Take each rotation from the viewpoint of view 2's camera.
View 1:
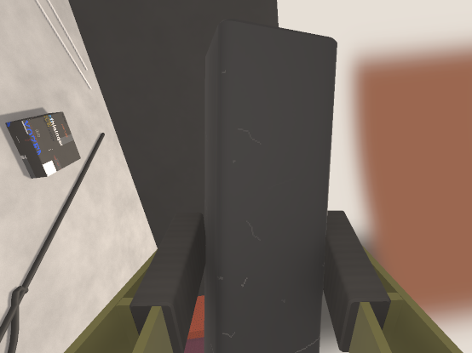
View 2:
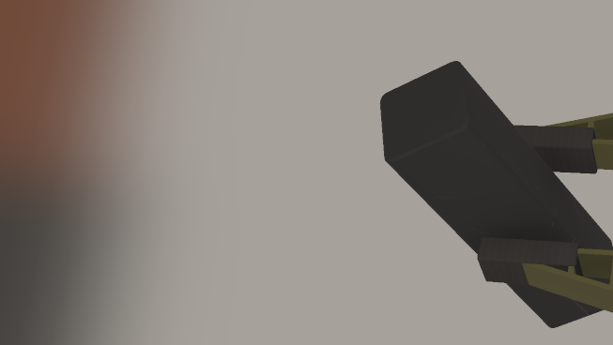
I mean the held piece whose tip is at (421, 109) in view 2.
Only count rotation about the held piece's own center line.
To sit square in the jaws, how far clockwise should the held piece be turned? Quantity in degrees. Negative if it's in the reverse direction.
+18
